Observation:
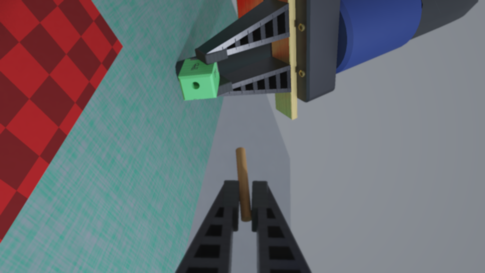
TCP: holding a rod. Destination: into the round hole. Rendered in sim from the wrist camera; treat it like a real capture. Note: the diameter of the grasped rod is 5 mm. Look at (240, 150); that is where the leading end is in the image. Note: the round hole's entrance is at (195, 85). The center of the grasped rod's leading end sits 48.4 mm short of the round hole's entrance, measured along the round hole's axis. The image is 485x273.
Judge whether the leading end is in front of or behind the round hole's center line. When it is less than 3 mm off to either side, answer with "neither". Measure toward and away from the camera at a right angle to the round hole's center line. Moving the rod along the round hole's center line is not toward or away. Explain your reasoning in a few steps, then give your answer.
Leading end at (240, 150), round hole at (195, 85)
Gap along the axis ≈ 48.4 mm
Pushed straight in, it lands at (242, 102)
Its miss has a component of 9.0 px away from the viewer
Scale that way ≈ 1.41 px/mm
Offset = 9.0 / 1.41 = 6.4 mm
So: behind
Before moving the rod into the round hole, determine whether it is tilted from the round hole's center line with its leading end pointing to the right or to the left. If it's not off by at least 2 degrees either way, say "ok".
left
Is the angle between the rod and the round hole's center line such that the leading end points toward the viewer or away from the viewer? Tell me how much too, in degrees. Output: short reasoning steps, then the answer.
Leading end at (240, 150)
30 mm back along its center line: (245, 201)
If it were straight, that would be at (238, 192)
The difference has a component of 10.0 px away from the viewer
At about 1.58 px/mm, that's 10.0 / 1.58 = 6.3 mm
Its rear end leans asin(6.3 / 30) = 12° that way, so its leading end points toward the viewer
So: 12 degrees toward
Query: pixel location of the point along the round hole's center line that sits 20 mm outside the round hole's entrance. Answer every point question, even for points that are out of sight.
(190, 101)
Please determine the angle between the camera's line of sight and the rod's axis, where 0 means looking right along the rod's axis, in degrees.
52
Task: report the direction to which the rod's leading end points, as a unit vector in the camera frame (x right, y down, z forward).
[-0.07, -0.76, 0.65]
